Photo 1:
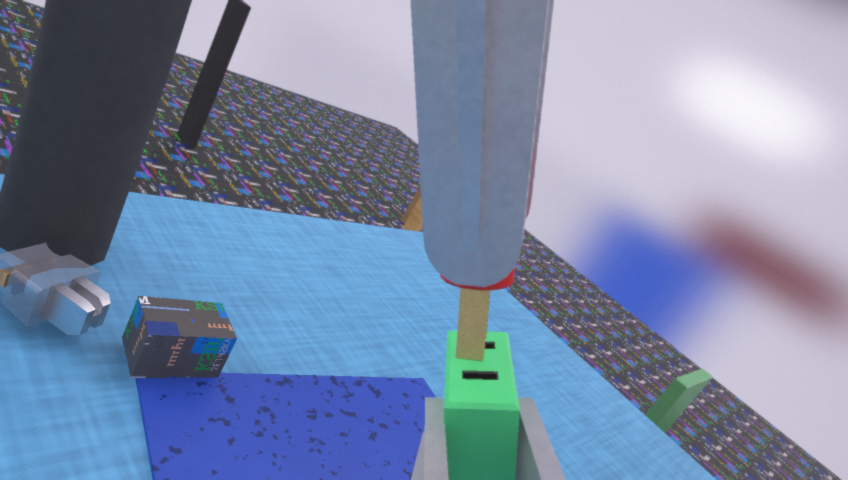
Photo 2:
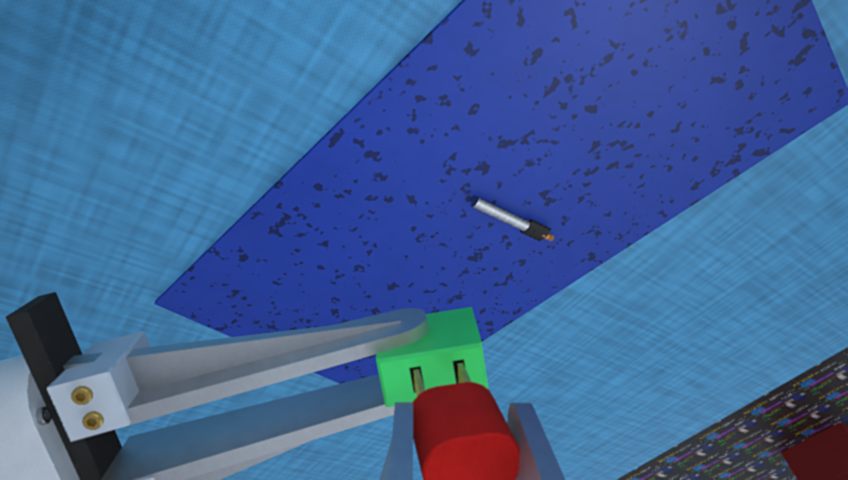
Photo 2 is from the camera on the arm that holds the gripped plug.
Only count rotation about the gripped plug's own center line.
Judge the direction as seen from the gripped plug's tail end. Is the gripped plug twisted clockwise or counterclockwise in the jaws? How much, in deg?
counterclockwise, 4°
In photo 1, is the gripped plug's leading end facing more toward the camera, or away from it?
away
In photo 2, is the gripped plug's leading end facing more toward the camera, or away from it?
away
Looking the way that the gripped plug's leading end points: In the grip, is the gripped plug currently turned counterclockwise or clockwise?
counterclockwise
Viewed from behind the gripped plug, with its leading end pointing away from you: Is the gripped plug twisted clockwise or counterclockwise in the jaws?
counterclockwise
